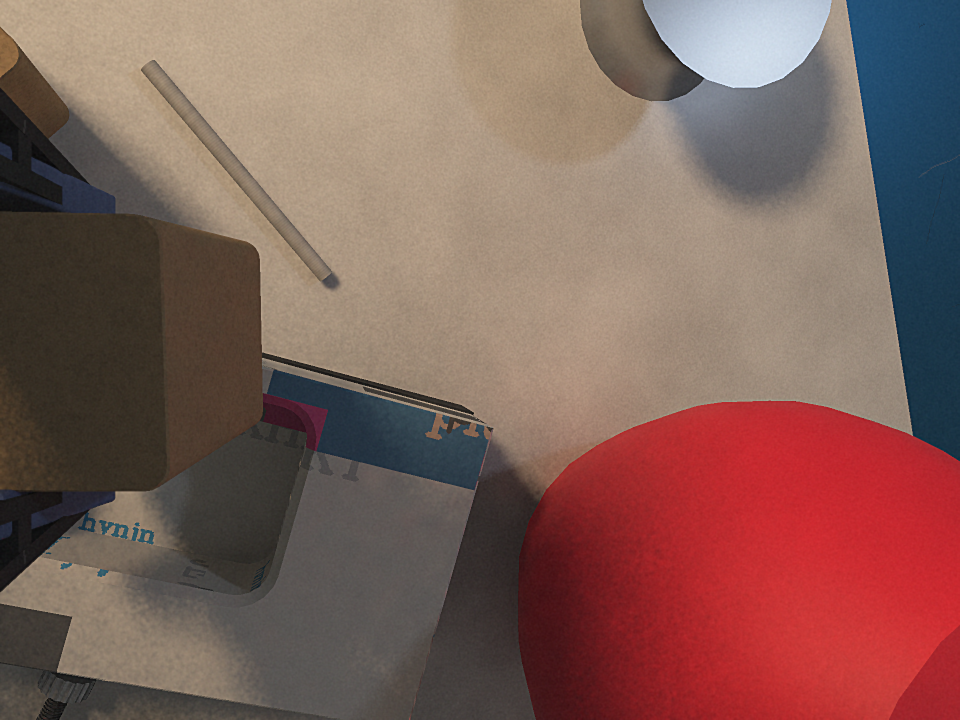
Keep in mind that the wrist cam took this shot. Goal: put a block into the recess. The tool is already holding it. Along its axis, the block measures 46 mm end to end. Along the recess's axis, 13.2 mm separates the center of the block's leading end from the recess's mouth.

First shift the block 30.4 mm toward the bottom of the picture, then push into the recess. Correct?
No. Tilt the block's rear end 10° right and 3° toward the top of the picture, pivoting on its leading end. Twist it 16° clockwise, as seen from its rear end. Then make that move, and push it straight in.

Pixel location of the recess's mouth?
[155, 480]

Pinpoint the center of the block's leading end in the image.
[132, 334]

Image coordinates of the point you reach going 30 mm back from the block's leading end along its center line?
[42, 345]

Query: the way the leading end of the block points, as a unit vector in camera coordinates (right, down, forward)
[-0.04, -0.11, 0.99]

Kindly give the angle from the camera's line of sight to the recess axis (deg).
16°

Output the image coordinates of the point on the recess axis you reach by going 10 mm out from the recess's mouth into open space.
[143, 490]

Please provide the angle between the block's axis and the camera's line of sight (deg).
24°

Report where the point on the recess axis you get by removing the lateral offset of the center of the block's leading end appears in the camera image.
[139, 494]

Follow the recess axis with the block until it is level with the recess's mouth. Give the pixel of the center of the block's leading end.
[149, 333]
